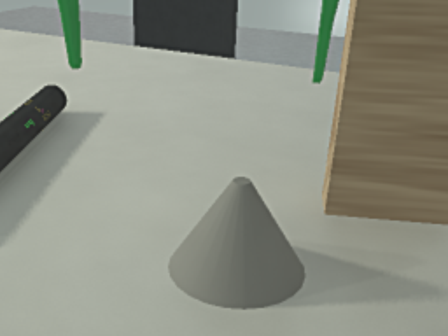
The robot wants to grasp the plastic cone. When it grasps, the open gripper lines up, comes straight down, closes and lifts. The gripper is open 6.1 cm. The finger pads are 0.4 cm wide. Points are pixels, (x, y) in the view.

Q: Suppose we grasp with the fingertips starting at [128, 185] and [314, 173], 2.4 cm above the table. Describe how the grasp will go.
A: The fingers miss it, and close on air.
